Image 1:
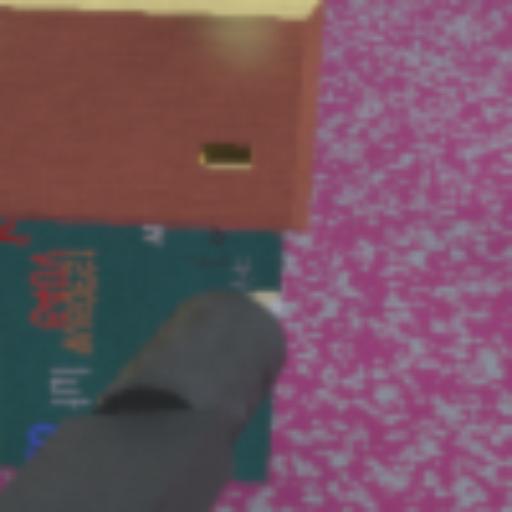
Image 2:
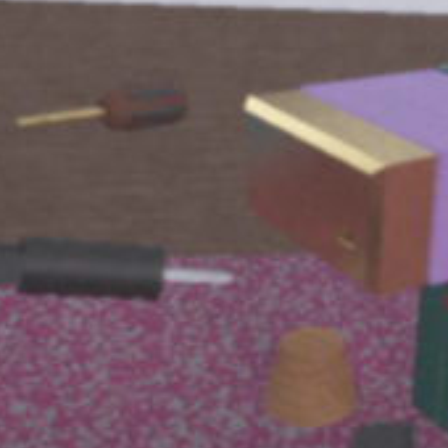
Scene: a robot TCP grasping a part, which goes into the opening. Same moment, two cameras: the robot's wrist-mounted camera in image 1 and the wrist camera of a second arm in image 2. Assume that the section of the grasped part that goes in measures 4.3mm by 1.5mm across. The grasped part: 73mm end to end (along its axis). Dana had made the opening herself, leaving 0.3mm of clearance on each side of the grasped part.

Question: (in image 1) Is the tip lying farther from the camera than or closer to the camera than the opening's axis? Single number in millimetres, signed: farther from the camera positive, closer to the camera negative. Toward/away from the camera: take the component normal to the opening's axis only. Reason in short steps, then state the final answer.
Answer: Image 1: tip at [261, 297], opening at [227, 155]
Image 2: tip at [230, 277], opening at [345, 237]
Let g be the gap along the axis, d the offset away from image 1's camera, and s the offset to the right in image 1
s ≈ 2.9 mm
In image 1 it looks 12.8 mm out along the axis: 0.47 g + 0.88 d - 0.01 s = 12.8
In image 2 it looks 21.1 mm out along the axis: 0.85 g + 0.23 d - 0.48 s = 21.1
Solving: g = 26.3 mm, d = 0.5 mm
Answer: 0.5
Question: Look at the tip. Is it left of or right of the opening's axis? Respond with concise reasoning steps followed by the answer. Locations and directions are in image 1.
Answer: Tip at [261, 297], opening at [227, 155]
Gap along the axis ≈ 26.5 mm
Pushed straight in, it lands at [256, 159]
Its miss has a component of 28.9 px right
Scale that way ≈ 9.88 px/mm
Offset = 28.9 / 9.88 = 2.9 mm
Answer: Right
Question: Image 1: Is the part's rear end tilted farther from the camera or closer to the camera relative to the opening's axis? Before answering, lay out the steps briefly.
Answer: Tip at [261, 297]
30 mm back along its center line: [164, 424]
If it were straight, that would be at [269, 509]
The difference has a component of 70.7 px closer to the camera
At about 10.84 px/mm, that's 70.7 / 10.84 = 6.5 mm
Its rear end leans asin(6.5 / 30) = 13° that way, so its tip points farther from the camera
Answer: Closer
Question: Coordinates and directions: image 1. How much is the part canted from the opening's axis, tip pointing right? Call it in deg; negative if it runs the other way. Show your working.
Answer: Tip at [261, 297]
30 mm back along its center line: [164, 424]
If it were straight, that would be at [269, 509]
The difference has a component of 102.6 px left
At about 13.29 px/mm, that's 102.6 / 13.29 = 7.7 mm
Its rear end leans asin(7.7 / 30) = 15° that way, so its tip points right
Answer: 15
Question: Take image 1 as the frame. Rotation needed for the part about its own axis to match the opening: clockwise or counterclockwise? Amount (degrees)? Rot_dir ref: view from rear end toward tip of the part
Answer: Unclear from this view: probably between 39° clockwise and 9° clockwise. I'd look again from closer, or from another side.
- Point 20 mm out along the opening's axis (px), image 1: [228, 256]
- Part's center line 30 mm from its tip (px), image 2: [45, 266]
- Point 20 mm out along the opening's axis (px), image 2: [254, 261]
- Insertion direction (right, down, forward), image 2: [0.76, -0.18, 0.63]
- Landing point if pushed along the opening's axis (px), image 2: [354, 244]
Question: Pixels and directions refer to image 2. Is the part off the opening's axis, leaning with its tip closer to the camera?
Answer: Yes
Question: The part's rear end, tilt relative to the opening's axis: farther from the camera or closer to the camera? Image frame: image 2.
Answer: Farther
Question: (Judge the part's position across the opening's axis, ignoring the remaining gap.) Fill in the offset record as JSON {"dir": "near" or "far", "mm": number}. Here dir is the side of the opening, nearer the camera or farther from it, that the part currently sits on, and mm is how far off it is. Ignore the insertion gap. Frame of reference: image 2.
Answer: {"dir": "near", "mm": 2.4}
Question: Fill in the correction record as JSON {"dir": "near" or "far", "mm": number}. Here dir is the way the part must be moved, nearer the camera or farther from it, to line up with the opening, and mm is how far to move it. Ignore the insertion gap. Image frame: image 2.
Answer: {"dir": "far", "mm": 2.4}
